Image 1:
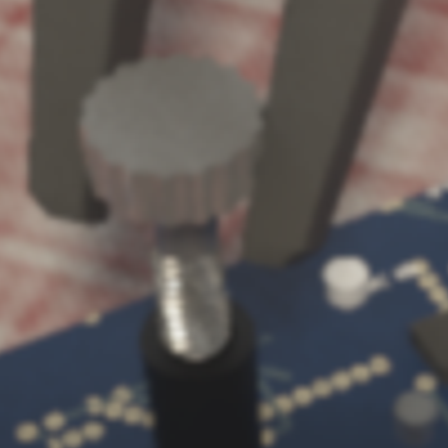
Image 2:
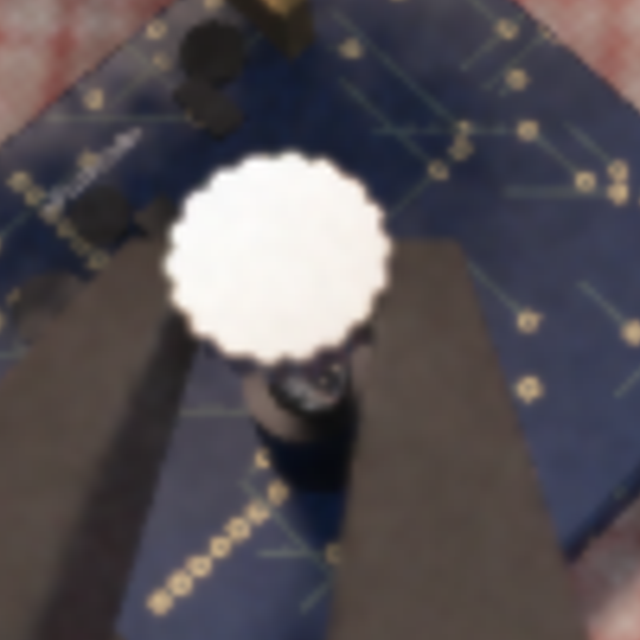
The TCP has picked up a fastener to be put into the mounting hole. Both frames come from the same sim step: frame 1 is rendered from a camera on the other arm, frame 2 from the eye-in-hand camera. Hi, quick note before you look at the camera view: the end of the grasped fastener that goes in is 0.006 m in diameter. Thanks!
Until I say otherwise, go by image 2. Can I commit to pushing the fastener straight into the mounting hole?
Yes. It's lined up and straight, so push it straight in.
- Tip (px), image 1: (195, 334)
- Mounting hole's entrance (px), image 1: (197, 335)
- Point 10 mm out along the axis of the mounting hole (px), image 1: (188, 255)
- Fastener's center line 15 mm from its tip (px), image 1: (182, 211)
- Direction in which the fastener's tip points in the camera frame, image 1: [0.02, 0.64, 0.77]
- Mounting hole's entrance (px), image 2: (309, 375)
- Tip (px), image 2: (311, 374)
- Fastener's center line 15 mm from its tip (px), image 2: (293, 309)
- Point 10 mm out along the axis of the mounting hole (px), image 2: (297, 333)
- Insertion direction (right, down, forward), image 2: [0.00, 0.43, 0.90]
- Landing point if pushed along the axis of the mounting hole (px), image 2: (311, 374)
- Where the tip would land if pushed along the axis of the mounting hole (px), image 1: (195, 335)
